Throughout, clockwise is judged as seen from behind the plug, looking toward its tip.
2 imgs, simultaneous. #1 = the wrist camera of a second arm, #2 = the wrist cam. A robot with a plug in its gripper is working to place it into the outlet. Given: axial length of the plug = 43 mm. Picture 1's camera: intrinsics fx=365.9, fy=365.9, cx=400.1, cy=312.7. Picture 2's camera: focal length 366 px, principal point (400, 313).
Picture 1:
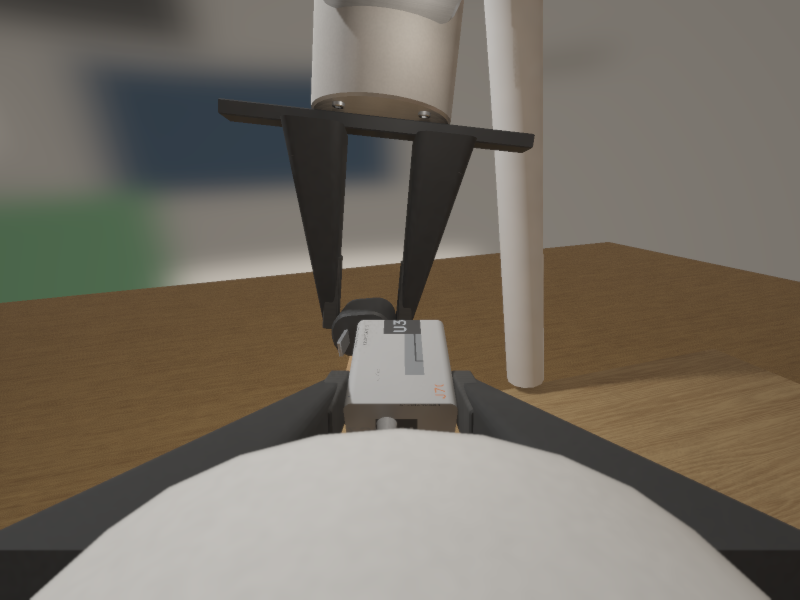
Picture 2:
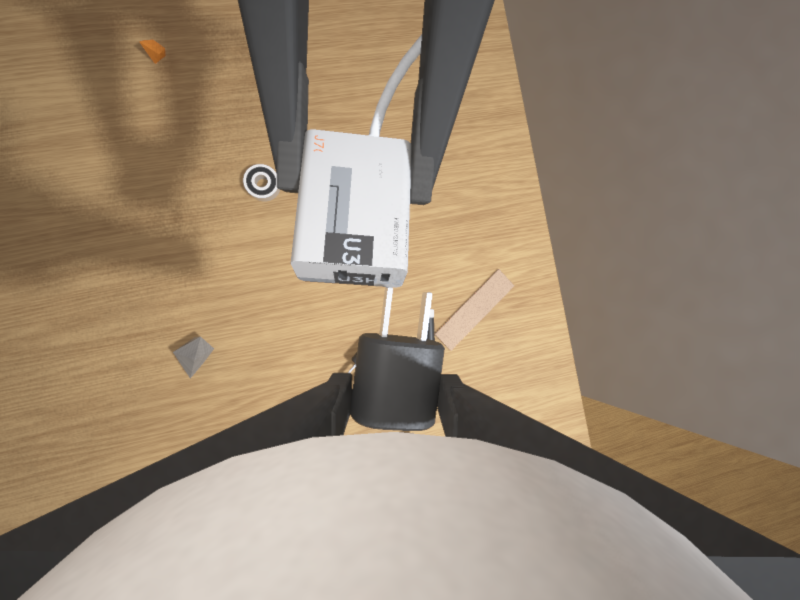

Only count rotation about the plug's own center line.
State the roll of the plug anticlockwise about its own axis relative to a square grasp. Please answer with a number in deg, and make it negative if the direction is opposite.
-11
